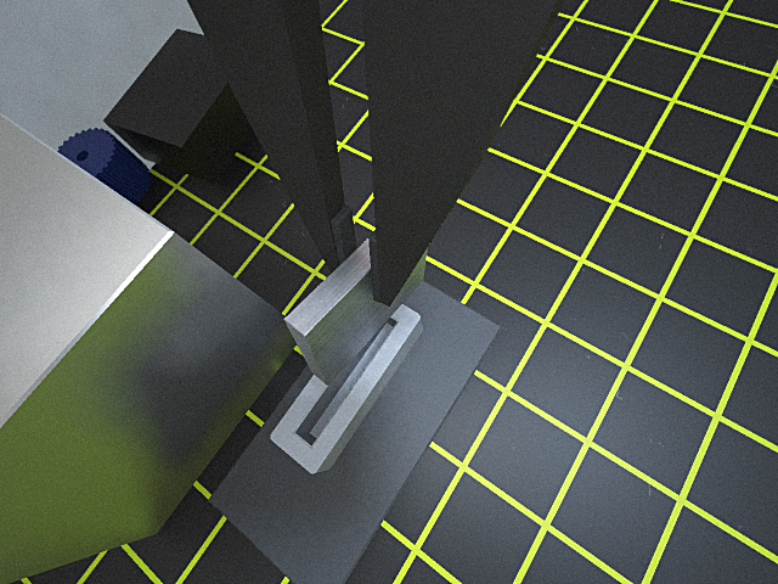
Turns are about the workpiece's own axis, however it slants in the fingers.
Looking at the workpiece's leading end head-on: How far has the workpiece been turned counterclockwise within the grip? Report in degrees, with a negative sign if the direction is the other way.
8

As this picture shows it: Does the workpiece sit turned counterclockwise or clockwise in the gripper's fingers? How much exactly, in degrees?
8° clockwise

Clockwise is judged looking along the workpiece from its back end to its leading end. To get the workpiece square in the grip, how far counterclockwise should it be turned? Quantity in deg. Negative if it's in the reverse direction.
8

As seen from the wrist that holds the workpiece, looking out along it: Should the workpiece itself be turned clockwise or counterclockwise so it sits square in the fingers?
Counterclockwise
